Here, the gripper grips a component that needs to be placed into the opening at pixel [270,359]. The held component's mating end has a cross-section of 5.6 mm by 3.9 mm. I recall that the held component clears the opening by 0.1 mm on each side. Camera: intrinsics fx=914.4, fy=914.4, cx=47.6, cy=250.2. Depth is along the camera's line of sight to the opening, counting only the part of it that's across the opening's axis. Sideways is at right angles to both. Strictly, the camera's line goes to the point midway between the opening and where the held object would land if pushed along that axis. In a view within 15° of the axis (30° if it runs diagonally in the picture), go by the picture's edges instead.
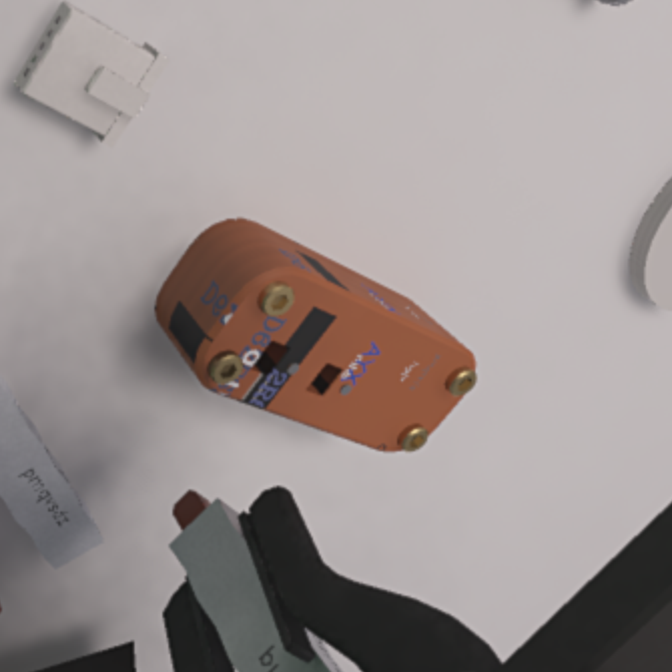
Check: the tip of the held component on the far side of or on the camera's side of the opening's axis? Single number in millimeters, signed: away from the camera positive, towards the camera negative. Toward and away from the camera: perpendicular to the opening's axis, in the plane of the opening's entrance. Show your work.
Leading end at [186, 500], opening at [270, 359]
Gap along the axis ≈ 0.4 mm
Pushed straight in, it lands at [185, 498]
Its miss has a component of 67.6 px away from the camera
Scale that way ≈ 4.06 px/mm
Offset = 67.6 / 4.06 = 16.7 mm
=> 16.7

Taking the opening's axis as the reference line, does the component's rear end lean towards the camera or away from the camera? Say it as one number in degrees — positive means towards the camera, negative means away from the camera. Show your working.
If it were straight, the component would be seen about 53° from end-on
It's seen about 45° from end-on
Its rear end leans 53 - 45 = 8° towards the camera, so its leading end points away from the camera
=> 8

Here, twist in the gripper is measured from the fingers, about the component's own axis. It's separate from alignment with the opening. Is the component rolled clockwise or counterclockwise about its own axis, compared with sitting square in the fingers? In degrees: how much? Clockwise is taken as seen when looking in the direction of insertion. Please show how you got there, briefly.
Across its leading end, its midline runs from [178, 508] to [194, 492]
Square in the fingers, that would run from [180, 508] to [192, 491]
So it's rolled about 10° clockwise
=> 10° clockwise

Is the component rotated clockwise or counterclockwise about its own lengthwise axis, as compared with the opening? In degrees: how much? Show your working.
Across its leading end, its midline runs from [178, 508] to [194, 492]
Matched to the opening, that would run from [180, 509] to [192, 491]
So it's rolled about 14° clockwise
=> 14° clockwise
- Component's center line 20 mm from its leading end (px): [238, 585]
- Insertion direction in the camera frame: [-0.30, -0.49, 0.82]
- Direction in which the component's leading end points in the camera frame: [-0.25, -0.39, 0.88]
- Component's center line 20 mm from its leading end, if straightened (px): [242, 595]
